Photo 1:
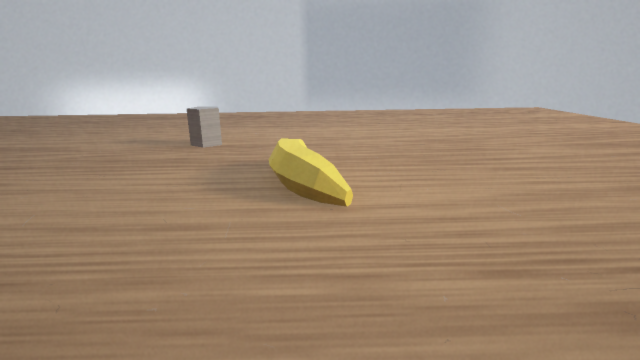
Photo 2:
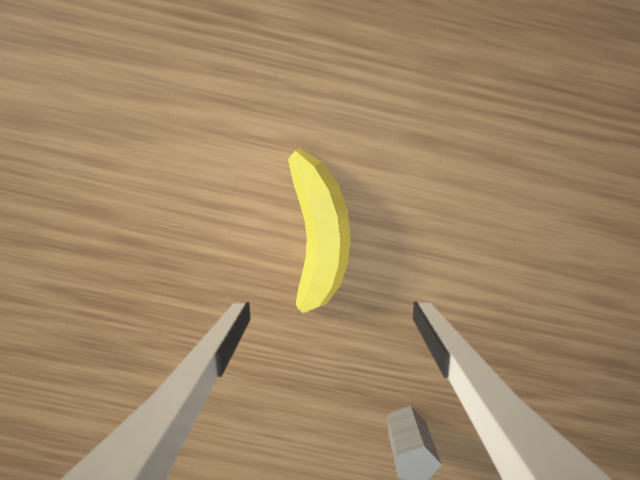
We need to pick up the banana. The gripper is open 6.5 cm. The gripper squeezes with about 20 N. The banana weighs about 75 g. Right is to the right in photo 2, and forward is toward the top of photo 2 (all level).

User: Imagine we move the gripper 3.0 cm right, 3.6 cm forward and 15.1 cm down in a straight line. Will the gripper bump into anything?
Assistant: Yes.
